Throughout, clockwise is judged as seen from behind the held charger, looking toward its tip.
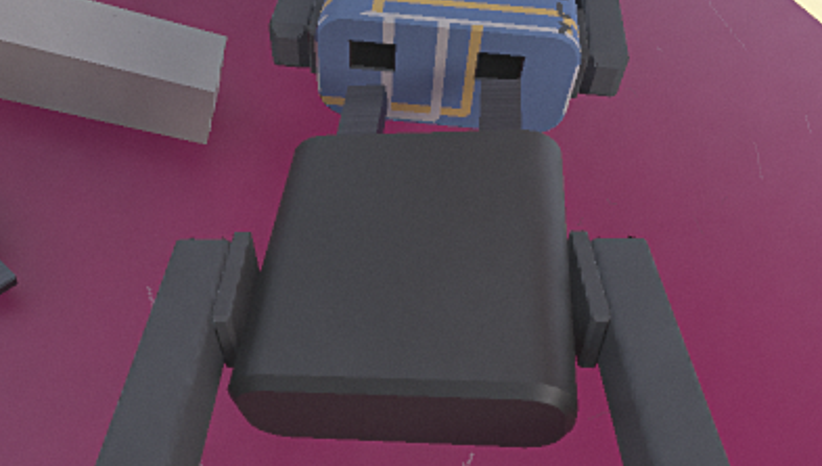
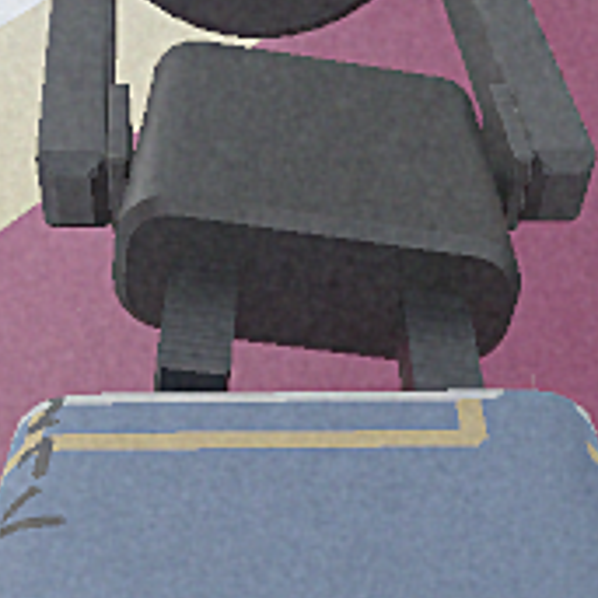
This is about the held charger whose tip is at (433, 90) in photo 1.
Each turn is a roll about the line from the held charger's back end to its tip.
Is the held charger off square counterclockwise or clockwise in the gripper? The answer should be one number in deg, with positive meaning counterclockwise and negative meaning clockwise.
7
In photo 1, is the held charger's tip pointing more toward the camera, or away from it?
Away
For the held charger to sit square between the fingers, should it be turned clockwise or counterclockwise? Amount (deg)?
Clockwise, 7°
